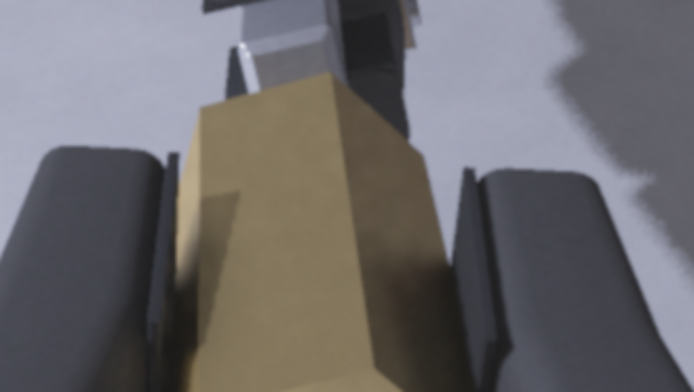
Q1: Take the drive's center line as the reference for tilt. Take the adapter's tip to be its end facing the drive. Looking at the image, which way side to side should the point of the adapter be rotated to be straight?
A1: Right
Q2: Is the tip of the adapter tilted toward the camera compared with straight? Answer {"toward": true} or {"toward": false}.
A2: {"toward": true}
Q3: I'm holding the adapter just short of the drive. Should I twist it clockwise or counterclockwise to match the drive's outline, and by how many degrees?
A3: Clockwise, 2.5 degrees.
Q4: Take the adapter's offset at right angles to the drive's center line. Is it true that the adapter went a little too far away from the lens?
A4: Yes
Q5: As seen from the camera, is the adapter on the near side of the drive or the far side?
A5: far
